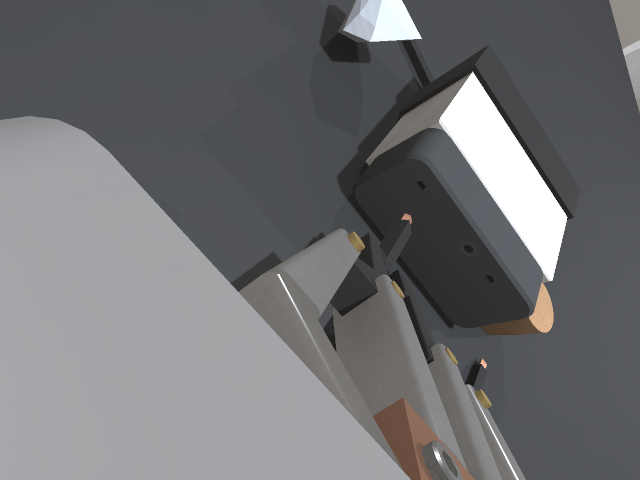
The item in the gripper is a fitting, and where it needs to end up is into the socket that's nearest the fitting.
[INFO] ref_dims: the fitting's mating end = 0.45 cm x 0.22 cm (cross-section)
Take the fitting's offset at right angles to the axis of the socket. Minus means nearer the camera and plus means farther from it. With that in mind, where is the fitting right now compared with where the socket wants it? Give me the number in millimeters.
-5.5 mm
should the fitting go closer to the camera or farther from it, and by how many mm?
farther from the camera, 5.5 mm
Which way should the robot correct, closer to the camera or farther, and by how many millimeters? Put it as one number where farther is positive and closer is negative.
+5.5 mm
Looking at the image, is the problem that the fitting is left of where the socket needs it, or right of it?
It's right of it.
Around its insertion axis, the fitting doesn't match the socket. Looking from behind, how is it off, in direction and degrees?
Clockwise by 29°
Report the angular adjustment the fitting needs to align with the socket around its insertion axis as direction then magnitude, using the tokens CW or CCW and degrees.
CCW 29
